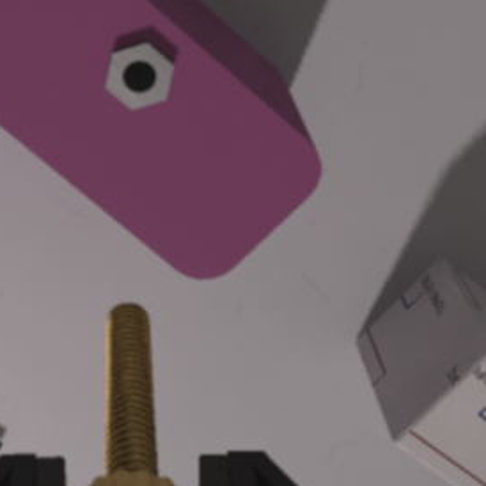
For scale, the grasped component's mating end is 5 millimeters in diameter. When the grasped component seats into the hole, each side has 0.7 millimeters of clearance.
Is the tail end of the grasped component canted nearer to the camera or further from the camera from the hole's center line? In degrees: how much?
0°

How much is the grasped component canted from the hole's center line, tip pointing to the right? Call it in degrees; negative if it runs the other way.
0

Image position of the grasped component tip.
(128, 319)

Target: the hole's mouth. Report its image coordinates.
(139, 76)

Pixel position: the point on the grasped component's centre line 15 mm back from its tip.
(130, 395)

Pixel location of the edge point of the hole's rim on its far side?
(140, 92)

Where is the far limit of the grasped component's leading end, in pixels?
(129, 338)

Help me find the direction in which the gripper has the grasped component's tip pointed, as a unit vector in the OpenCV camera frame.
[0.05, -0.33, 0.94]

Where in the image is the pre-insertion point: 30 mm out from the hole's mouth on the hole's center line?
(143, 134)

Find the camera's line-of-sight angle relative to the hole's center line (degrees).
18

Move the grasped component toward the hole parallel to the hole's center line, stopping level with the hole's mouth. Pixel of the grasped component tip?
(122, 77)
